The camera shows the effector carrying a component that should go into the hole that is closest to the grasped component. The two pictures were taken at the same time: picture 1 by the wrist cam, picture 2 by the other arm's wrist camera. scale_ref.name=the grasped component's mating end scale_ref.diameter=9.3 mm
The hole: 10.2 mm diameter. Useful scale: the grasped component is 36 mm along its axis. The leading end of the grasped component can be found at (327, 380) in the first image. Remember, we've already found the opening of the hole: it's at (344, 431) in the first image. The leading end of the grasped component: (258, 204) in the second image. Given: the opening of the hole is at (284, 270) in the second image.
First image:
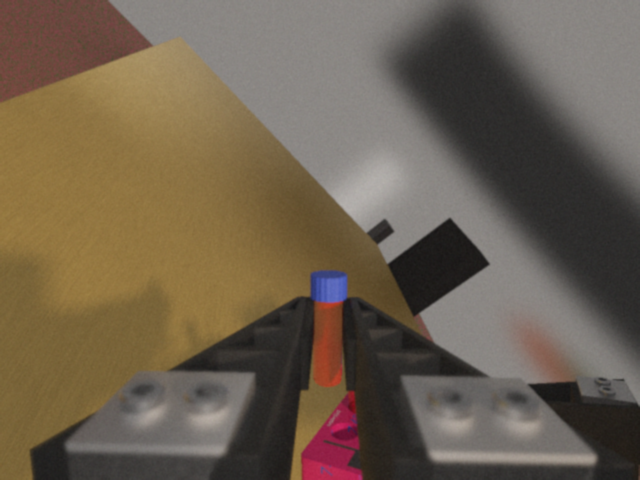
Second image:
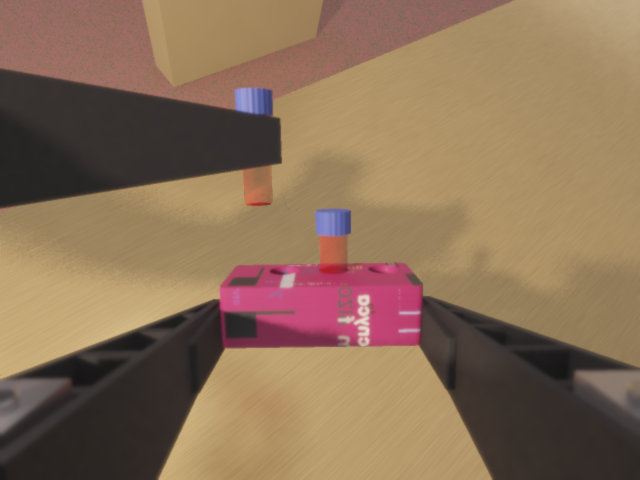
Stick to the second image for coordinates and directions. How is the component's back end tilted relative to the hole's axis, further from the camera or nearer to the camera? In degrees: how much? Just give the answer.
Nearer, 2°
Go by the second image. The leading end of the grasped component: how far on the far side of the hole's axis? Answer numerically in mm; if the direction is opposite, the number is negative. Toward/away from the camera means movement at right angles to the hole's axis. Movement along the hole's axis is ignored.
3.5
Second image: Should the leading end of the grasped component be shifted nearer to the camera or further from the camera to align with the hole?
Nearer
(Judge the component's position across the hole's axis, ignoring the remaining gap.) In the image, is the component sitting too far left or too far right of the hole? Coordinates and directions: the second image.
Left
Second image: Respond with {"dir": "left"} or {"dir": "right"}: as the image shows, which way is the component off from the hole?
{"dir": "left"}
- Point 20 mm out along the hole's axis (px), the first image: (343, 378)
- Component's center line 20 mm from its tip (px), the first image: (328, 322)
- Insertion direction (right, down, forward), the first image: [0.02, 0.99, 0.14]
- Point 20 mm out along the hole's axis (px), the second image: (282, 212)
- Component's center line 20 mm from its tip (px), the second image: (256, 142)
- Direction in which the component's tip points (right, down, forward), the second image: [0.01, 0.98, 0.22]
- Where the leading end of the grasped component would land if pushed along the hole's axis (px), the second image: (261, 269)
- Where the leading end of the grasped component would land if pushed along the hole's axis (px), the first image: (328, 442)
